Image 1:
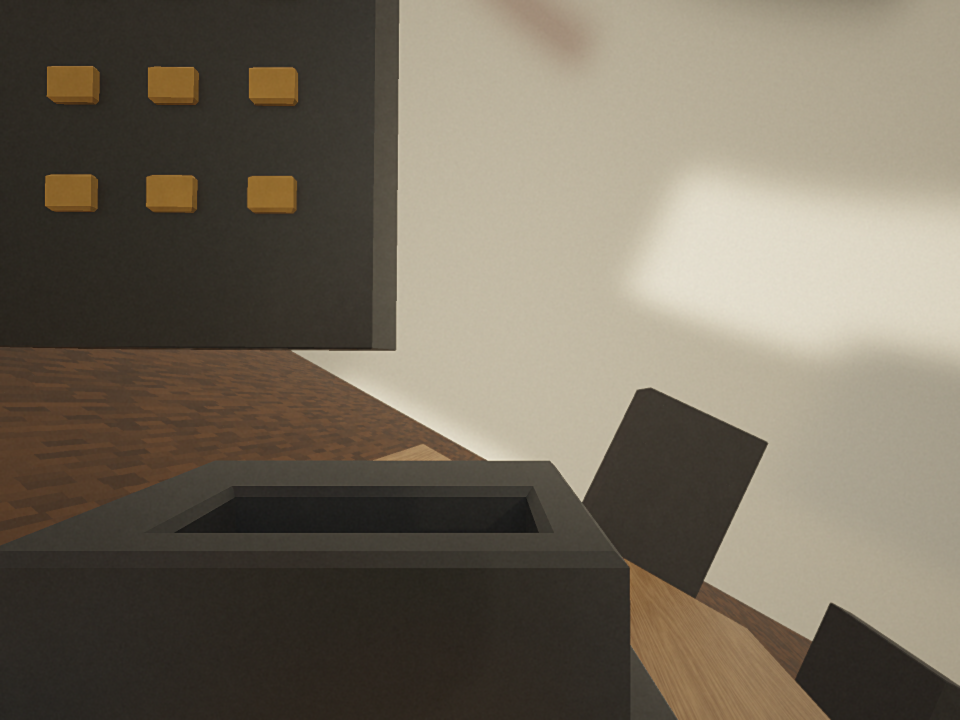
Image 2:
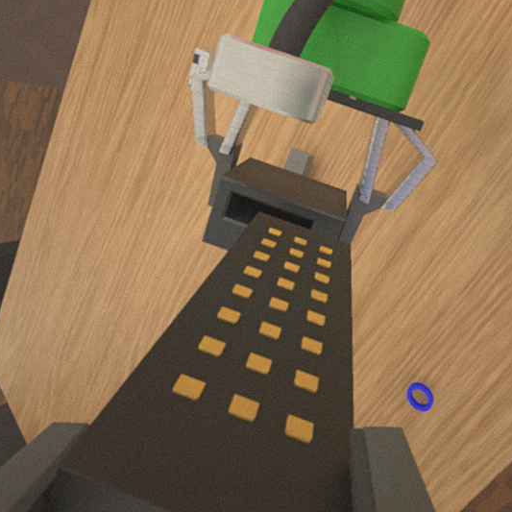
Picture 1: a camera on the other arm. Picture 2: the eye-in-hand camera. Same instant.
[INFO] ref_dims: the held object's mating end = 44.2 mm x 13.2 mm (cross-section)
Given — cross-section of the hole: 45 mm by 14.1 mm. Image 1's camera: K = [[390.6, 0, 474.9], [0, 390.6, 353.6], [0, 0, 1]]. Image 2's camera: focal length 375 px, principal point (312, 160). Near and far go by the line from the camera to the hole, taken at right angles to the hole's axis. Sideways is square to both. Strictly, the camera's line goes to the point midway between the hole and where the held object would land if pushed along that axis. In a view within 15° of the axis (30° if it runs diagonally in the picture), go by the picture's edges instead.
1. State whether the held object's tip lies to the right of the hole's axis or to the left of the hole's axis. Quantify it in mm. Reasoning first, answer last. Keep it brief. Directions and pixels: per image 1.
Tip at (212, 349), hole at (368, 505)
Gap along the axis ≈ 21.4 mm
Pushed straight in, it lands at (211, 517)
Its miss has a component of 158.3 px to the left
Scale that way ≈ 8.46 px/mm
Offset = 158.3 / 8.46 = 18.7 mm
Answer: Left, 18.7 mm
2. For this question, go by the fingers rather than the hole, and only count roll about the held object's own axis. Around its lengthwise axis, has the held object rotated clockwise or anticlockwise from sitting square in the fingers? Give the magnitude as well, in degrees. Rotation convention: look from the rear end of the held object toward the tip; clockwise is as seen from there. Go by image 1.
Clockwise, 19°
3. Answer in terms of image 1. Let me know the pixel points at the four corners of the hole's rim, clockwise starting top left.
(162, 528), (235, 488), (525, 488), (541, 528)
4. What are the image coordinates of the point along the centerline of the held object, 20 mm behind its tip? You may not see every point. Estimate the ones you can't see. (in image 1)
(214, 192)
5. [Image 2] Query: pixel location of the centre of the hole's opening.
(268, 219)
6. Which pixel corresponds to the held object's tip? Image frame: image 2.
(300, 240)
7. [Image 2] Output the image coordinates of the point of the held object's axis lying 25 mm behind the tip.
(292, 264)
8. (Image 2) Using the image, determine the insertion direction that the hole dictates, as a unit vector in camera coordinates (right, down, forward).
[0.09, -0.16, 0.98]
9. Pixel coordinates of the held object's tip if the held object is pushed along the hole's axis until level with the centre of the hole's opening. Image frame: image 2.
(305, 225)
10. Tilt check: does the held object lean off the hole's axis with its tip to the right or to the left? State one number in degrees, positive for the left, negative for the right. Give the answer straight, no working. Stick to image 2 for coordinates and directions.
0
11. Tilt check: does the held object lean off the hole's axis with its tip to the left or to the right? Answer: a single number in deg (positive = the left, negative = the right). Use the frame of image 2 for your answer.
0
